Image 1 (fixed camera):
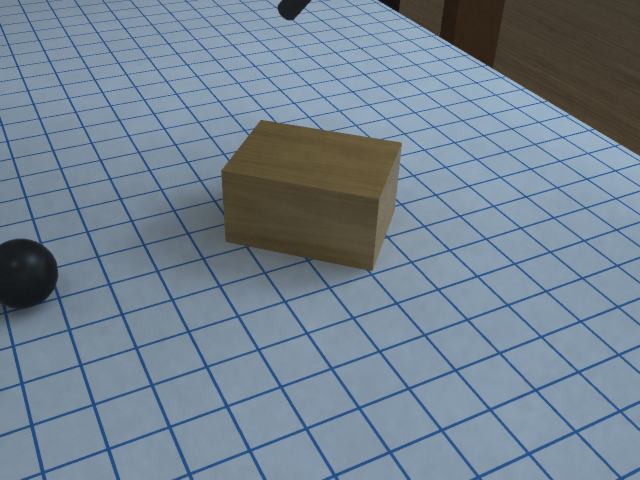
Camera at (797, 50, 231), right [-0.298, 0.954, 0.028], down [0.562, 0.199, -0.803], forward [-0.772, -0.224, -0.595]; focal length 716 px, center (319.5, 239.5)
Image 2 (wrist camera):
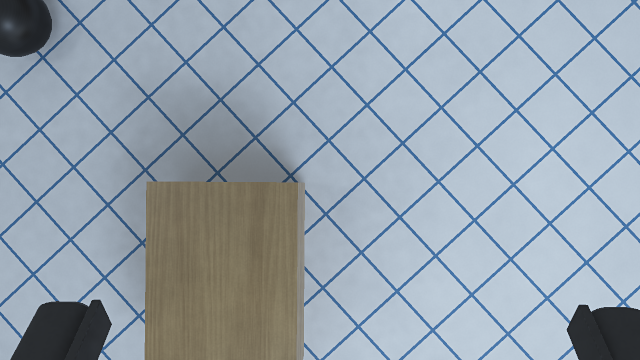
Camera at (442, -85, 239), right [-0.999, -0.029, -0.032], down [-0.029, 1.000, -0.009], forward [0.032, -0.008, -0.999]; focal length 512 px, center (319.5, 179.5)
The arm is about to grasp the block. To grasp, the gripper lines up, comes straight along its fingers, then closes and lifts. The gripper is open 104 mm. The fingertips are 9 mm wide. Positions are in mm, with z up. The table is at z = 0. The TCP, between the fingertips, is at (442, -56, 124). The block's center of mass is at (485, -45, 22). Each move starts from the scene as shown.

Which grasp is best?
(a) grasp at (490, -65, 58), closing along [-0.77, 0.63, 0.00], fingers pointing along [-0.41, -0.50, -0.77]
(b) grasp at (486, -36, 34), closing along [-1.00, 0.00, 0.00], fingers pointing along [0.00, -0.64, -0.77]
(b)

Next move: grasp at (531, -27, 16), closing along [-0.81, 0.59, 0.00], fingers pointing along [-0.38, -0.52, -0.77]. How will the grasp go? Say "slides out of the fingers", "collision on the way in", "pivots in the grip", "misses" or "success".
slides out of the fingers

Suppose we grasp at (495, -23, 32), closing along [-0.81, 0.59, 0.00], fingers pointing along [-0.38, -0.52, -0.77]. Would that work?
No

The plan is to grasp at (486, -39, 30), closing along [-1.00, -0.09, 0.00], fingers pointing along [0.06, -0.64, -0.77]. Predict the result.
It's held firmly, and lifts cleanly.

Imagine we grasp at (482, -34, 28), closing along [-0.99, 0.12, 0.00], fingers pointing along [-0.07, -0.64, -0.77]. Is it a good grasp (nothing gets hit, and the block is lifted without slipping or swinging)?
Yes.

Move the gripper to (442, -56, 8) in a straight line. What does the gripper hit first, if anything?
The block

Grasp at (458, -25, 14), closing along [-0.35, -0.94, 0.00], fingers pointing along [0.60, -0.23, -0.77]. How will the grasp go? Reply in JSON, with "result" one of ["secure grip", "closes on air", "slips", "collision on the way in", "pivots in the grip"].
{"result": "slips"}

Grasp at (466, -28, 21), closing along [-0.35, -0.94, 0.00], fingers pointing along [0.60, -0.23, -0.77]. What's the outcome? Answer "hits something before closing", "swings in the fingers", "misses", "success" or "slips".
slips

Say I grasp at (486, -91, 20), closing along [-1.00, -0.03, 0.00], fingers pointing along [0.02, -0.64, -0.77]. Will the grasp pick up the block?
Yes

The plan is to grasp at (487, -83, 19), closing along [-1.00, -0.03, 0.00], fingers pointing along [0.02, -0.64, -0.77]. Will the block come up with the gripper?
Yes

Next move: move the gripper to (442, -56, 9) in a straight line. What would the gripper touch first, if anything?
The block

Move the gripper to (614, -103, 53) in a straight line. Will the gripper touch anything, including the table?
No

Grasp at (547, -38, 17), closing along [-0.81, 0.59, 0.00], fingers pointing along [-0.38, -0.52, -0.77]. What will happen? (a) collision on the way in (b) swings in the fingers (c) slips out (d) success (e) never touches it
a

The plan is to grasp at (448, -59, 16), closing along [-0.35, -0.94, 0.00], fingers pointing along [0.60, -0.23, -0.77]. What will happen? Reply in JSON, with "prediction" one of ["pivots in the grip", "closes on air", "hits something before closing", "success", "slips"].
{"prediction": "hits something before closing"}
